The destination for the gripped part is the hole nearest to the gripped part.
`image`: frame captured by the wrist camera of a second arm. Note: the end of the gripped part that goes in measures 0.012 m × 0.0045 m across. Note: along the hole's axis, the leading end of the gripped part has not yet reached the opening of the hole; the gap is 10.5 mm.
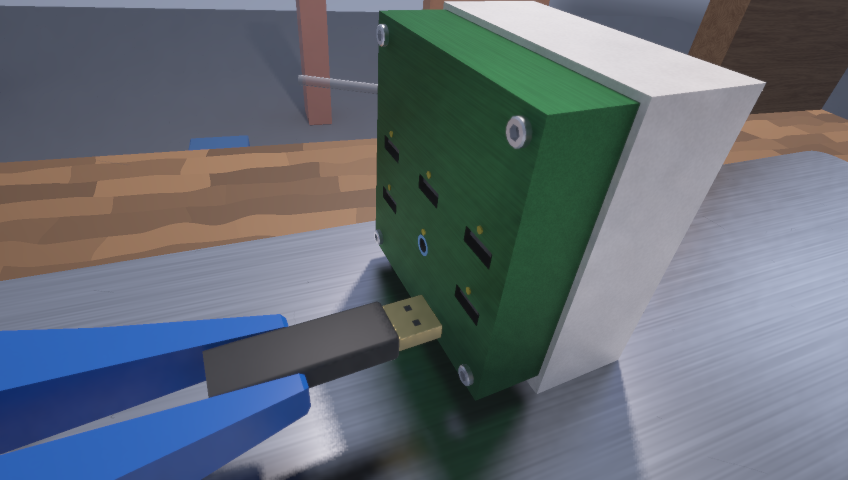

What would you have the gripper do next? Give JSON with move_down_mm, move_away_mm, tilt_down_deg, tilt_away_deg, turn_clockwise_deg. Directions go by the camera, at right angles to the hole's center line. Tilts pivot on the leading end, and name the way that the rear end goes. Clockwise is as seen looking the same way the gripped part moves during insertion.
{"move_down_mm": 0.0, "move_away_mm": -0.1, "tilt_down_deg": 0, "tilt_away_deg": 0, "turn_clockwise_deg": 0}
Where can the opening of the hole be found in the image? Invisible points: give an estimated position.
(466,304)
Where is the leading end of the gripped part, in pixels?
(431,315)
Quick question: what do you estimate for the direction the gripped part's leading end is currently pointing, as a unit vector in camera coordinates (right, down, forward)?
[0.90, -0.21, 0.39]
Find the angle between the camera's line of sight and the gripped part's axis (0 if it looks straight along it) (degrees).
68.8°
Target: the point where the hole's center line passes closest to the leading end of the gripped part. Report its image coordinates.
(431,315)
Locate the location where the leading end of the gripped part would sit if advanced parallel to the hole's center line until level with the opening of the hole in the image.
(466,304)
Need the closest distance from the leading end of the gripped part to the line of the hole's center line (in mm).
0 mm
